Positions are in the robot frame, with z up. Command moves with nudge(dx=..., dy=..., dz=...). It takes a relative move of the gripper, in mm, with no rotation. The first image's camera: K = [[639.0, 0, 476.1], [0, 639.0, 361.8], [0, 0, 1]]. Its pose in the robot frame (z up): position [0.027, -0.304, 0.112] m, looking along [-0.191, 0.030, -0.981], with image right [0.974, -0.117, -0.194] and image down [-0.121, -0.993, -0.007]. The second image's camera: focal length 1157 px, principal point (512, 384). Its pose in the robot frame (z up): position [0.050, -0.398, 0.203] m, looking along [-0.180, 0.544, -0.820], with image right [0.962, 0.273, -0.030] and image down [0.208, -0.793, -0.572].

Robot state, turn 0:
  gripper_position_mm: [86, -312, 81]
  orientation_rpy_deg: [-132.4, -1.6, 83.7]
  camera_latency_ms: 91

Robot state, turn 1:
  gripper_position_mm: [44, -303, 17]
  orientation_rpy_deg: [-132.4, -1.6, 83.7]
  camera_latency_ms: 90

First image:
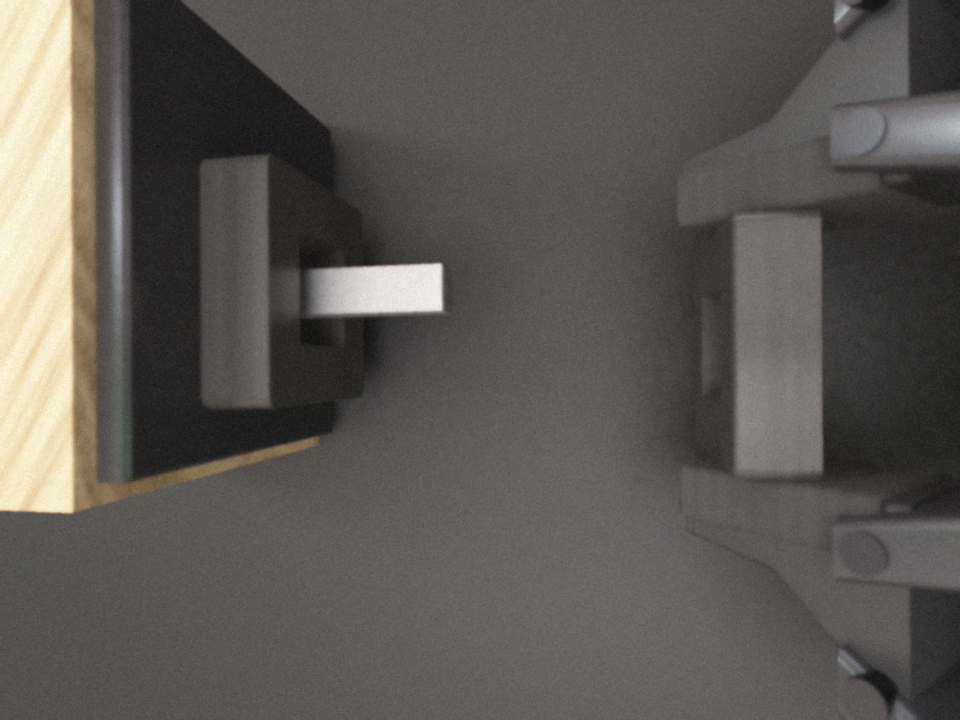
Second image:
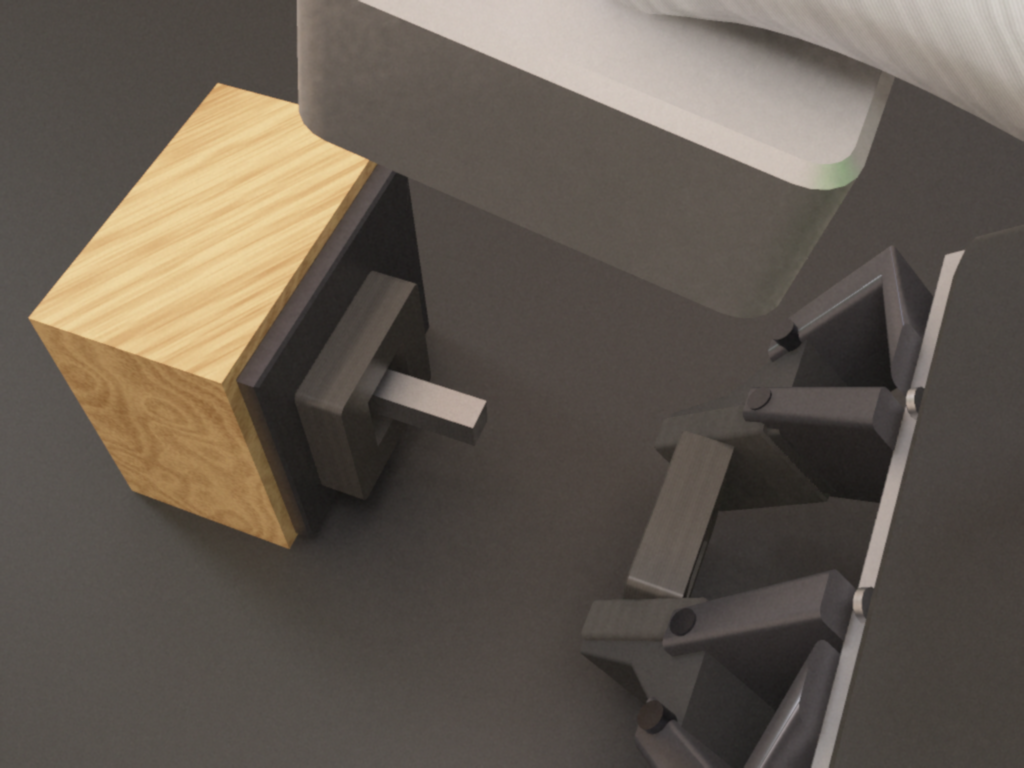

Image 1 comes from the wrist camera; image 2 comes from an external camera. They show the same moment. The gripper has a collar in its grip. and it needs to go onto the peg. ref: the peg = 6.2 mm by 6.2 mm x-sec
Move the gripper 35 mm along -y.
nudge(dx=0, dy=-35, dz=0)

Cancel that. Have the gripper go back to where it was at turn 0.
nudge(dx=42, dy=-9, dz=64)

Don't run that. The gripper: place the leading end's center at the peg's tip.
nudge(dx=-34, dy=12, dz=7)
